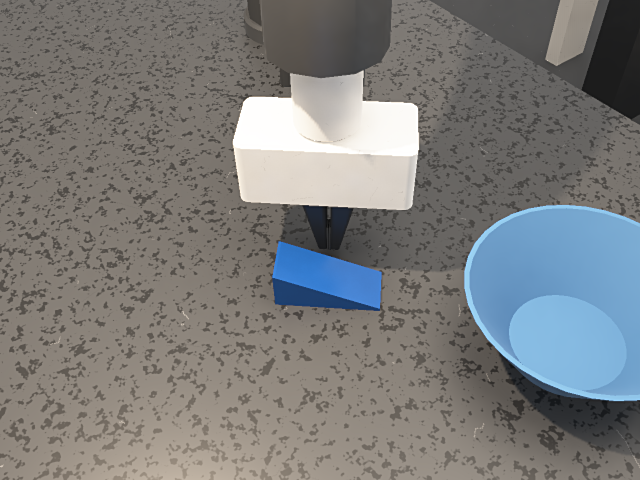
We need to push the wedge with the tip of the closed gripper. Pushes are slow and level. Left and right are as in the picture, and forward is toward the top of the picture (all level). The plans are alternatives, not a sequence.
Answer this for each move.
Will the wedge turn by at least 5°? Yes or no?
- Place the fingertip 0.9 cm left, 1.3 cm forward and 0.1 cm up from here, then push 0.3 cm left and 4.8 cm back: No
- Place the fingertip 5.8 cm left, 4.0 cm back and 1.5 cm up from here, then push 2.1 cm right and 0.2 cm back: No
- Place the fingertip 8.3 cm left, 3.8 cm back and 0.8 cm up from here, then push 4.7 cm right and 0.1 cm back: No
